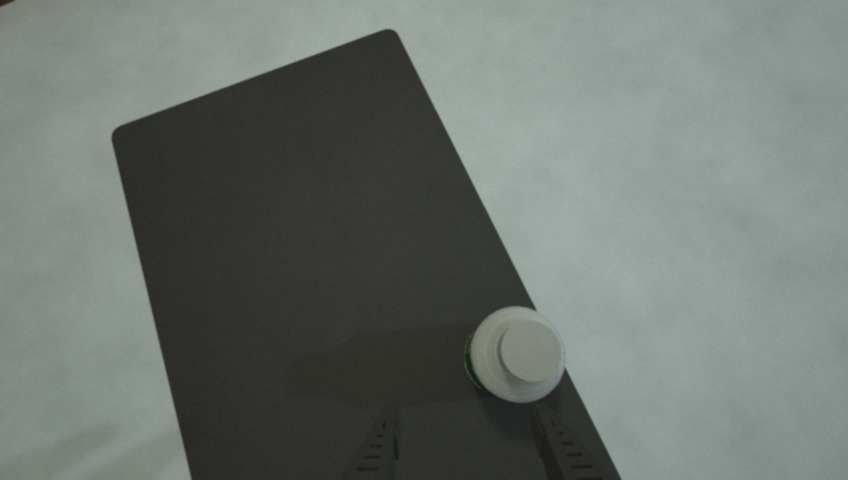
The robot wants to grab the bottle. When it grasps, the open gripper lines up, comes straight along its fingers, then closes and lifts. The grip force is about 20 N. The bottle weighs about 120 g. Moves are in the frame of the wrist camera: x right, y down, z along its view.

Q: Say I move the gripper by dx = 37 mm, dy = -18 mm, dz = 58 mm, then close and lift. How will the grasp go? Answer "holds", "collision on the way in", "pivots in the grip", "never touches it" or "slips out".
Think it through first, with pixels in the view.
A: Open fingertips: (482, 331) and (577, 330)
Their height above the table: 100 mm
Way in: clear.
The fingers overlap it by 11 mm from their tips.
Width at the pads: 27 mm
Once gripped, the pads press on it head-on.
Weight: about 120 g
Center of mass: (509, 355)
The pads can hold that.
Answer: holds

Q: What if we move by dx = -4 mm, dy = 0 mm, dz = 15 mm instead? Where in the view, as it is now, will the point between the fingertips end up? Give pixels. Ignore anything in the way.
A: (450, 397)

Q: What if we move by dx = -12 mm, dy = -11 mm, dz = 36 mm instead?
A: (430, 356)

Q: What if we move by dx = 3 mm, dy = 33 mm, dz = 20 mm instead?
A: (468, 476)
